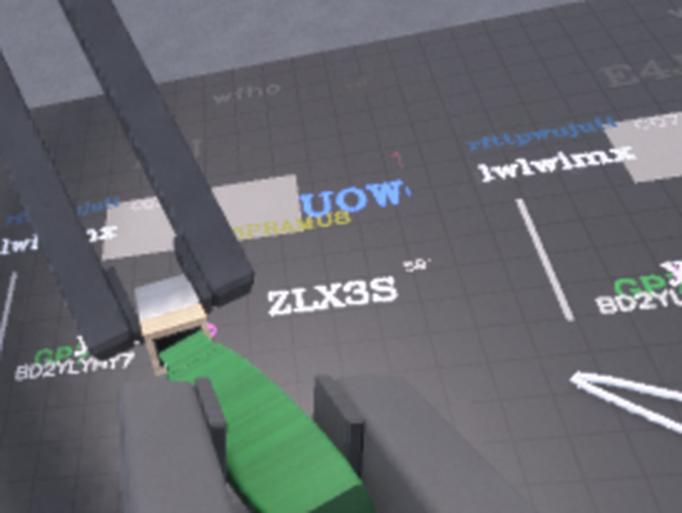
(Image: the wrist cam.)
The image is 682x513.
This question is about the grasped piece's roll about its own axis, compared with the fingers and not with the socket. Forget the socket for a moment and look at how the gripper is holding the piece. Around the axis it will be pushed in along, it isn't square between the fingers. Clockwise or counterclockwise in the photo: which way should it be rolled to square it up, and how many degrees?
clockwise, 26.8 degrees
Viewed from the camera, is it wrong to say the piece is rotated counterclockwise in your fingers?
No
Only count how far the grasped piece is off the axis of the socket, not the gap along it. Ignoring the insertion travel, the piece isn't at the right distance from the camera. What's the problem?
It's too close to the camera.
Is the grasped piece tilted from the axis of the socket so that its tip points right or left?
left
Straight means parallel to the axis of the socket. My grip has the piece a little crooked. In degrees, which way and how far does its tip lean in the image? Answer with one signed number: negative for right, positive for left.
8.3°
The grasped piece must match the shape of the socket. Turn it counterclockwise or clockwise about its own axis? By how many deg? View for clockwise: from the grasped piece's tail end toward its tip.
clockwise, 10.7°
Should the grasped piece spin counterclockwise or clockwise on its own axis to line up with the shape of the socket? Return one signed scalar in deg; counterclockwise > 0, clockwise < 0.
-10.7
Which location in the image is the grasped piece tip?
(185, 353)
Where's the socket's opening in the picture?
(180, 346)
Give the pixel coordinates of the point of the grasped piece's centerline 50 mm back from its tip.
(275, 459)
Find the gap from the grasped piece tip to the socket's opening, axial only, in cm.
0.97 cm
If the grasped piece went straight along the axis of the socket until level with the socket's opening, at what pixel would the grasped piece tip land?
(180, 337)
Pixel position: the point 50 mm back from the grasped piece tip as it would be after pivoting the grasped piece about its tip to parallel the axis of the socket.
(225, 472)
